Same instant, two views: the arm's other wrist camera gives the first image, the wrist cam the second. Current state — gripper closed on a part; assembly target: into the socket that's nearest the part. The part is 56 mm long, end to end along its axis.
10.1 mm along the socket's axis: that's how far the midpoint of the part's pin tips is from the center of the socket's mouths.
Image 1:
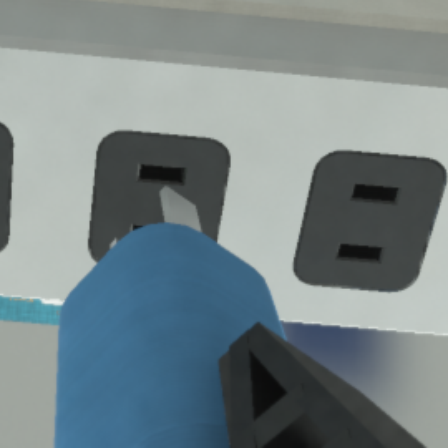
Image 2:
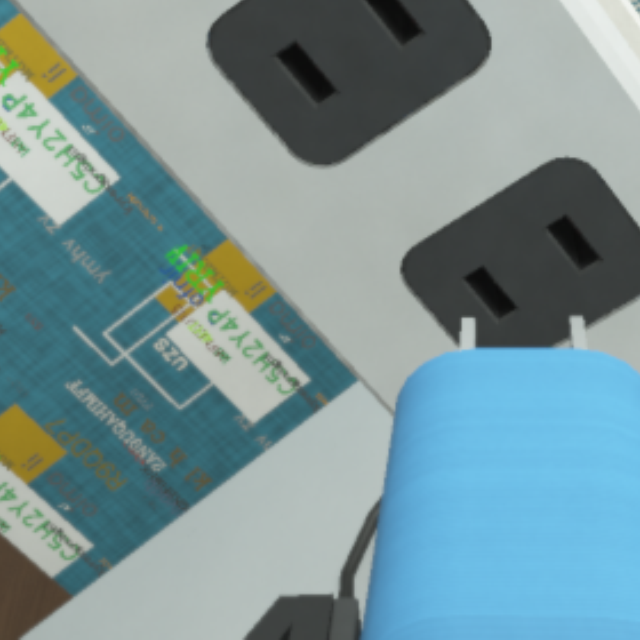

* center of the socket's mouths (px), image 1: (157, 205)
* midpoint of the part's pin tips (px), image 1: (152, 223)
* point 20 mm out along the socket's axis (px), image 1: (161, 279)
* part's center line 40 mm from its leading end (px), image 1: (181, 426)
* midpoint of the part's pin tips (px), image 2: (522, 338)
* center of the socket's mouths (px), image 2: (531, 270)
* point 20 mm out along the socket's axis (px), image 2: (543, 369)
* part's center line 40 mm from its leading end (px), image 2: (530, 607)
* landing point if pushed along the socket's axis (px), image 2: (518, 290)
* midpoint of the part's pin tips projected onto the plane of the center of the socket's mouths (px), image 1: (150, 189)
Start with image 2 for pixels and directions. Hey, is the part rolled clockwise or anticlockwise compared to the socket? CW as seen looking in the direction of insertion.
clockwise
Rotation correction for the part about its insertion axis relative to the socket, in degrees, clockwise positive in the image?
-33.5
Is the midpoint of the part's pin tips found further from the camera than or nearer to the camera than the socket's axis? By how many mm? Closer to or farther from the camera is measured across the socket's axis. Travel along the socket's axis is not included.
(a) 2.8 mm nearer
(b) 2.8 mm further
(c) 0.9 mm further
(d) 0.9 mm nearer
b
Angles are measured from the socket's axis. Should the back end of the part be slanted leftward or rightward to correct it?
It should be slanted rightward.
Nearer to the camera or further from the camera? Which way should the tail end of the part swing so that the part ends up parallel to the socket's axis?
further
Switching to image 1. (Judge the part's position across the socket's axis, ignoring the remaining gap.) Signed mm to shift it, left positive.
-1.0 mm
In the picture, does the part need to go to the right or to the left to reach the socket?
It needs to go to the right.
